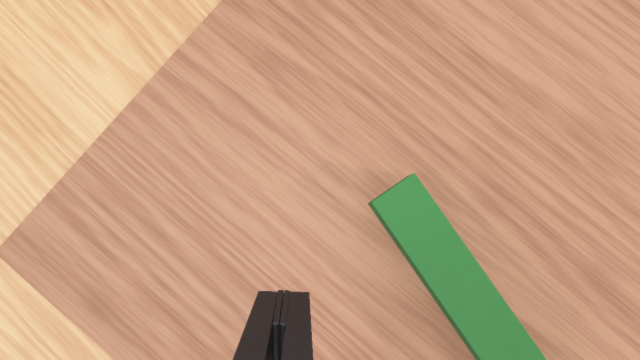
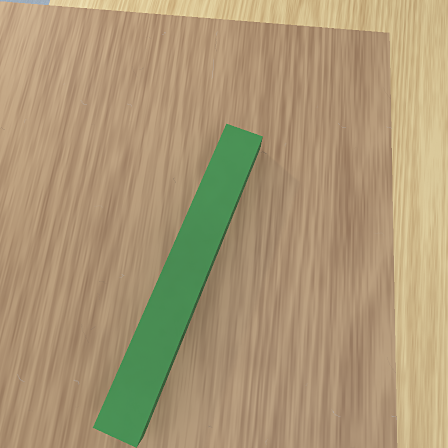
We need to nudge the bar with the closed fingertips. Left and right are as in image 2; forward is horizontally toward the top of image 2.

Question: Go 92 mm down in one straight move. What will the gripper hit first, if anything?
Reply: Nothing
